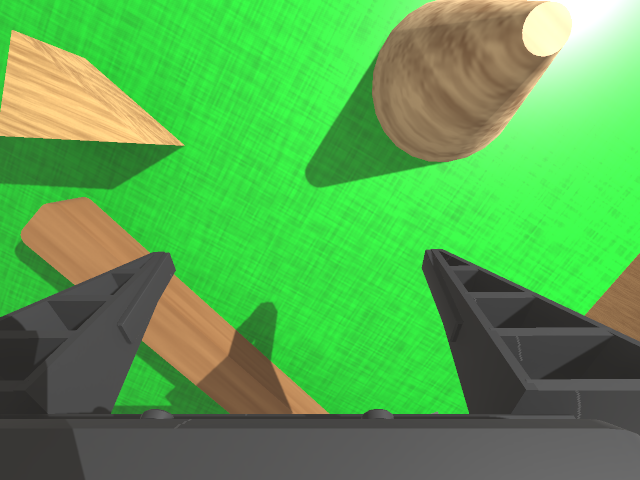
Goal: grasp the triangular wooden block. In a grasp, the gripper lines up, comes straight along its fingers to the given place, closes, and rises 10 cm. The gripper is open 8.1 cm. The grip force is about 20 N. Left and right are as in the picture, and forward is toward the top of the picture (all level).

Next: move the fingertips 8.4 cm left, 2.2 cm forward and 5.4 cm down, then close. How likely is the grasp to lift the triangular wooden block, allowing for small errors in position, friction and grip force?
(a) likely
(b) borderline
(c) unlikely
c

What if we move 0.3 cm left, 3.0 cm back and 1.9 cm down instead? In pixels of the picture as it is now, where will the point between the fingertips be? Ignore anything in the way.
(295, 314)

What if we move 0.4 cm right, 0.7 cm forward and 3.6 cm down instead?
(312, 216)

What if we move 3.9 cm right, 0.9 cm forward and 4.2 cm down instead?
(392, 210)

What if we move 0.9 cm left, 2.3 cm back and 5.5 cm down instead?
(289, 268)

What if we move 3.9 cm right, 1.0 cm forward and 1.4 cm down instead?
(409, 221)

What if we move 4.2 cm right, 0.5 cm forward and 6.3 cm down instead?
(390, 210)

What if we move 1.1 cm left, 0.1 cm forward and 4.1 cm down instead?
(280, 228)

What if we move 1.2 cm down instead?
(300, 248)
